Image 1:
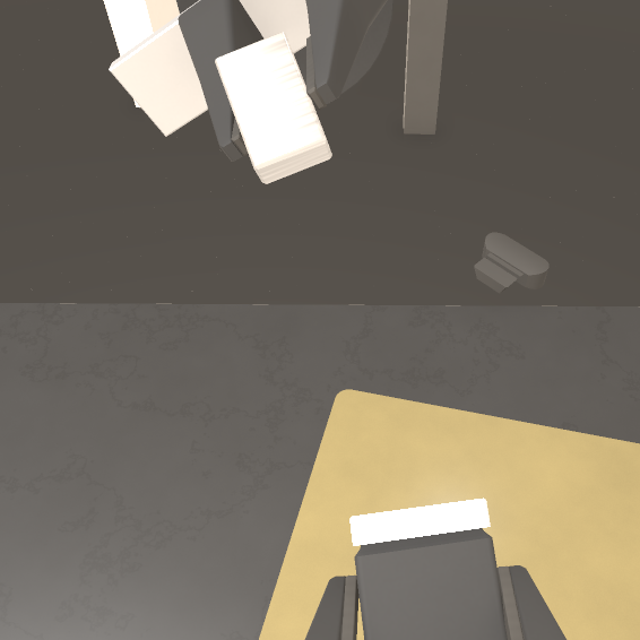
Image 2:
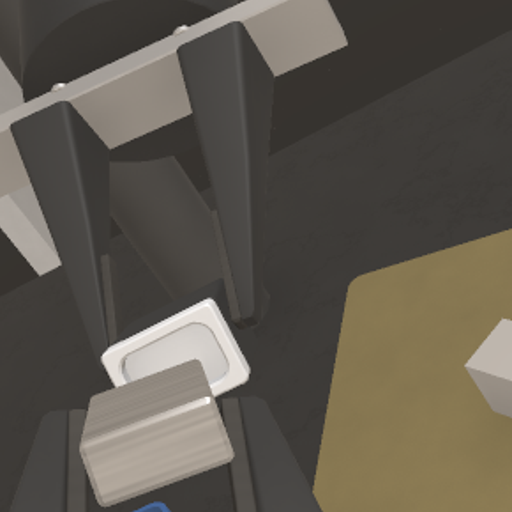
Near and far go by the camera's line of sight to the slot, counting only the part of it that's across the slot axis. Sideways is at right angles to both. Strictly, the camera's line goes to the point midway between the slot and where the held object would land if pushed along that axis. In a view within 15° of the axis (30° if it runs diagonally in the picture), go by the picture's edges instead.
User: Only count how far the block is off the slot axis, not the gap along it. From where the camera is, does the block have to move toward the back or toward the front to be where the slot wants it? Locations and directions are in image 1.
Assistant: back
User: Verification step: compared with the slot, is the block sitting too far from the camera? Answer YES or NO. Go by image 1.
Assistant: NO
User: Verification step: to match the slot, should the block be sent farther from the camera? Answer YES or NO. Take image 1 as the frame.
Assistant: YES
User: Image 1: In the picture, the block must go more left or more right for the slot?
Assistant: More right
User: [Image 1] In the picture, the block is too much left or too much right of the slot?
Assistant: Too much left
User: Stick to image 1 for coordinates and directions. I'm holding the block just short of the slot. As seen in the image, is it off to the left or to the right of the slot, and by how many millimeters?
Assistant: To the left, 14 mm
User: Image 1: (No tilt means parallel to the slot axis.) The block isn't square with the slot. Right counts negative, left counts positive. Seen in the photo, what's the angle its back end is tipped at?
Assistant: 12.7°
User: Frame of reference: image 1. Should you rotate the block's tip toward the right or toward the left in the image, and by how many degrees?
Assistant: Toward the left, 12.7°
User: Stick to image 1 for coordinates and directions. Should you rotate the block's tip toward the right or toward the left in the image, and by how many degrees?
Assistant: Toward the left, 12.7°
